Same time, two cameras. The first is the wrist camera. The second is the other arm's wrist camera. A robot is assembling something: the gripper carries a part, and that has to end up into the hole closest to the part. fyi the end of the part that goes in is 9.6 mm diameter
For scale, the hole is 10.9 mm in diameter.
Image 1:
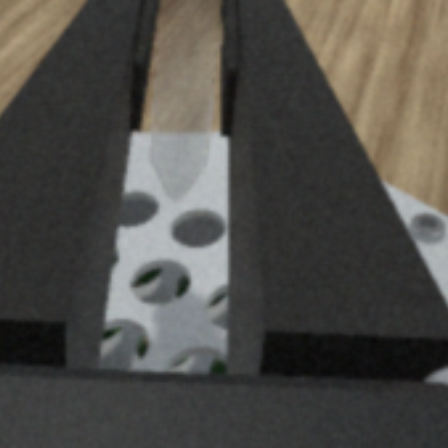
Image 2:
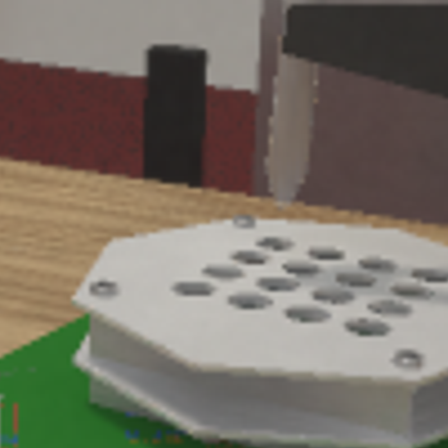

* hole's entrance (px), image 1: [160, 281]
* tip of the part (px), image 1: [176, 197]
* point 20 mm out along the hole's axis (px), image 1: [153, 189]
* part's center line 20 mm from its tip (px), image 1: [183, 100]
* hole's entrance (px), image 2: [277, 284]
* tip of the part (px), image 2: [282, 207]
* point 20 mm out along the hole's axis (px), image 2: [282, 204]
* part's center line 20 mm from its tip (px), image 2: [291, 123]
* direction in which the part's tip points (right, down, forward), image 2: [-0.12, 0.94, 0.31]
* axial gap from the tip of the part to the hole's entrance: 18.3 mm
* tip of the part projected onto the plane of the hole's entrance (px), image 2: [277, 279]
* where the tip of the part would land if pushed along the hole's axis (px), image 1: [181, 280]

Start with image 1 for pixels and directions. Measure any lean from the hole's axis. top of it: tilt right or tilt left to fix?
left

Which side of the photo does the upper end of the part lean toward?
The right.

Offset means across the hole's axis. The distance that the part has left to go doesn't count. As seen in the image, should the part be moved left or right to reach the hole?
Left

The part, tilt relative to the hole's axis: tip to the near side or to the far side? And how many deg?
4° to the far side

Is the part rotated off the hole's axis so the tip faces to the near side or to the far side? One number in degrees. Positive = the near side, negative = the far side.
-4

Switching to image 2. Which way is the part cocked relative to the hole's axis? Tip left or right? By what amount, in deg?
3° left

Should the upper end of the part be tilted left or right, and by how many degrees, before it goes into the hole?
Left, 3 degrees
